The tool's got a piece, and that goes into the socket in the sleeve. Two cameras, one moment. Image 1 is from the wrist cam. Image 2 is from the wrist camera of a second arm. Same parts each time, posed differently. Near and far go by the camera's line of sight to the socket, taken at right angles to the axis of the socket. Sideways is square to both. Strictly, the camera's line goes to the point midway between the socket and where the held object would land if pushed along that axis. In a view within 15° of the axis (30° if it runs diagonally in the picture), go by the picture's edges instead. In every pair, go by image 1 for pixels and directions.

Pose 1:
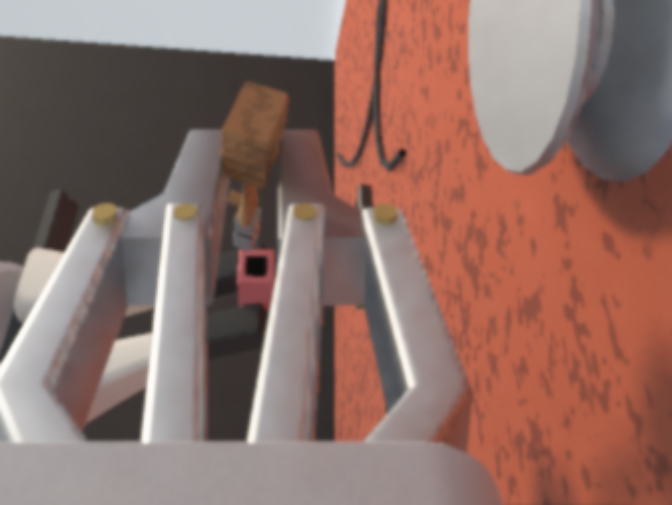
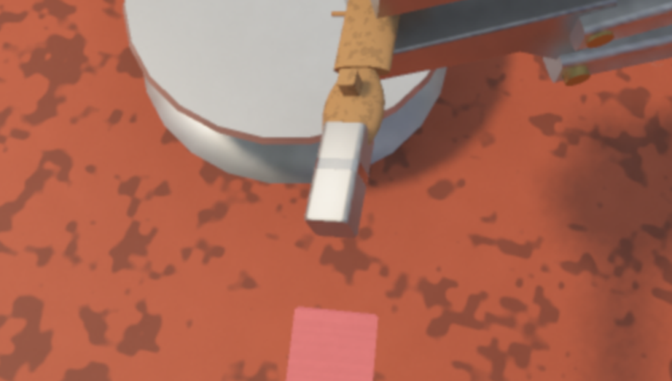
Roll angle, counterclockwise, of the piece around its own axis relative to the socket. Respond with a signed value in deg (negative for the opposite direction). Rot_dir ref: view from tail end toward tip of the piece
-18
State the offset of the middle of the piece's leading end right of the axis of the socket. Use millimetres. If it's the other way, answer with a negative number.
-2.7
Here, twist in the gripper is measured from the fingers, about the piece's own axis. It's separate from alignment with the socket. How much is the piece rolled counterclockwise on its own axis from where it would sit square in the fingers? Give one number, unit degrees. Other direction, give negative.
-18

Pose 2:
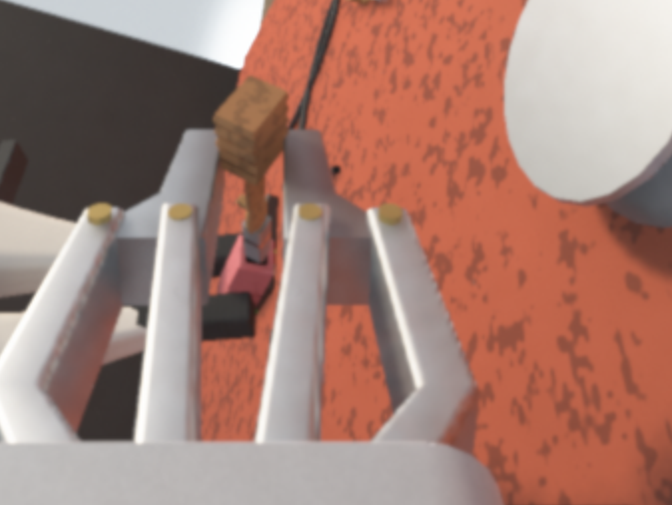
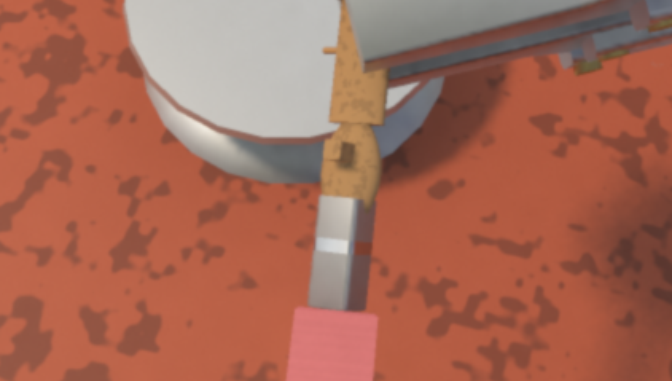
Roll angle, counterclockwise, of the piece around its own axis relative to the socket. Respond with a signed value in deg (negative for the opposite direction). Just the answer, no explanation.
-30
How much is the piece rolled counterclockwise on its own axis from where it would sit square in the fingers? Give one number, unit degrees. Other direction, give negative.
-30

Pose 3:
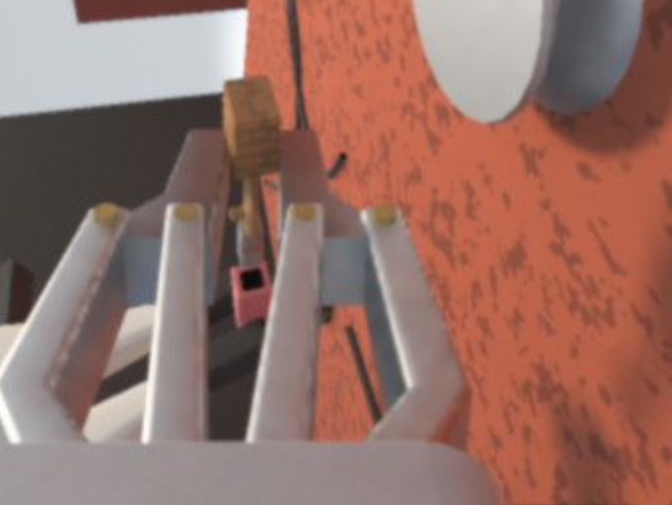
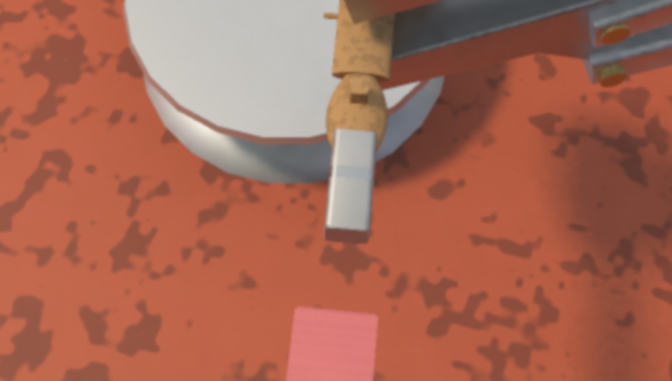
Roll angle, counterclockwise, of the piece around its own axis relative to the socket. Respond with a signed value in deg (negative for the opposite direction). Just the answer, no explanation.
0
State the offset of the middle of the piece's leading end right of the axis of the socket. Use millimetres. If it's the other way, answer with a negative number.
0.0
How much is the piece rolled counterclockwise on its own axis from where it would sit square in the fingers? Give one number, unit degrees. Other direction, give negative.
14
